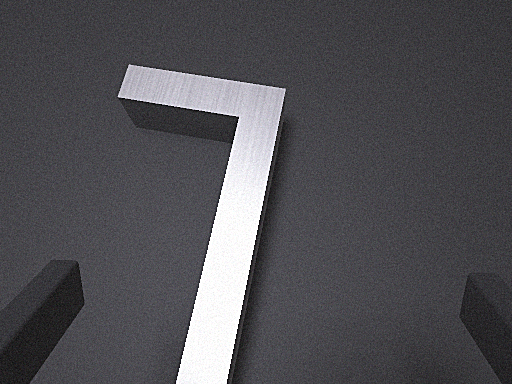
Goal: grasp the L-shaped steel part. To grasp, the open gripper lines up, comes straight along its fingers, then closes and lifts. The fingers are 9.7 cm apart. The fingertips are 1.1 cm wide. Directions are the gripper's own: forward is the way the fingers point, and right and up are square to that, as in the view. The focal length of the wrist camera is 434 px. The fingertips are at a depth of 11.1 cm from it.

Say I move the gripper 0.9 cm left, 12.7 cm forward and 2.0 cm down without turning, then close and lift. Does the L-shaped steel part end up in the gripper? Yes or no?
Yes
